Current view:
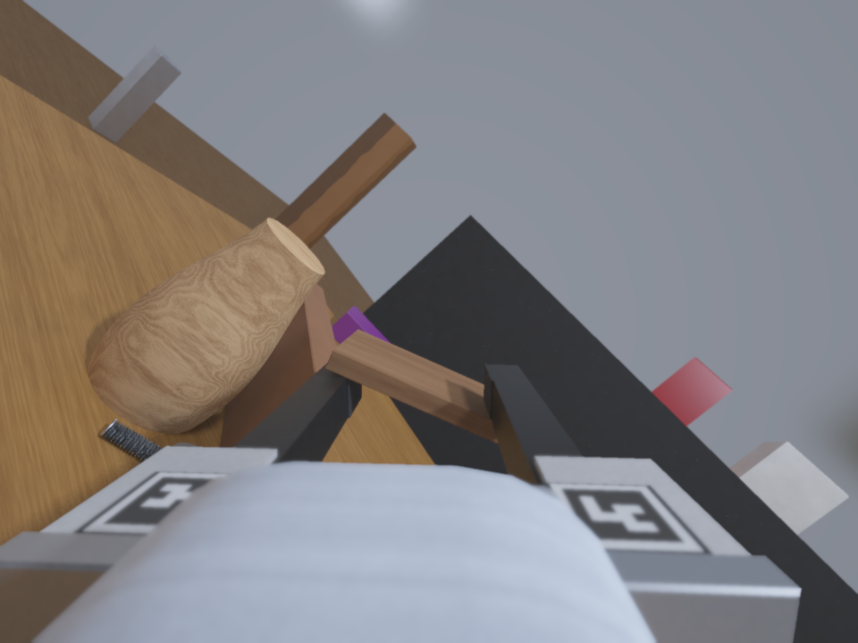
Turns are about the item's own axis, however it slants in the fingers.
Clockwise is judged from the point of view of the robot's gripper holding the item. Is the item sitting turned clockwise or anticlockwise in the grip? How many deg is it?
clockwise, 23°
